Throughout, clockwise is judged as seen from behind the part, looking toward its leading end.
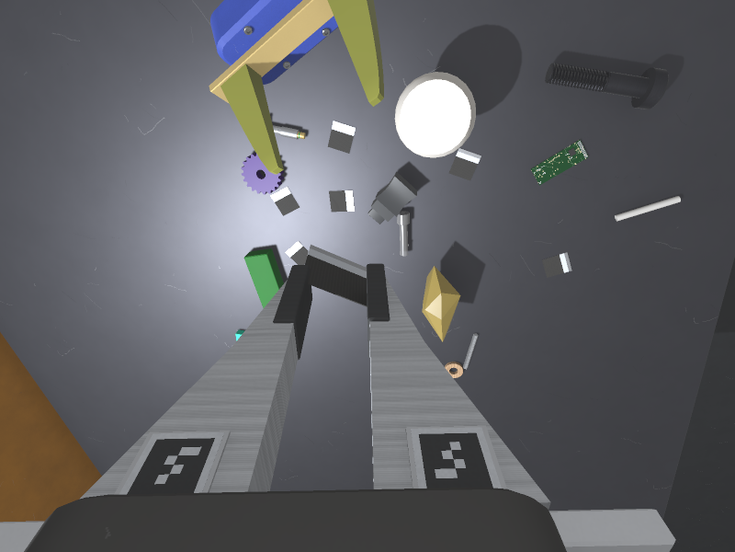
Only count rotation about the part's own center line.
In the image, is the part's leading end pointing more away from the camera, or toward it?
away

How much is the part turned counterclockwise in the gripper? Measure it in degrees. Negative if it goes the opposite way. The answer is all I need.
-26

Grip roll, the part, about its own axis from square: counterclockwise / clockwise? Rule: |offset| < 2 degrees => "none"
clockwise
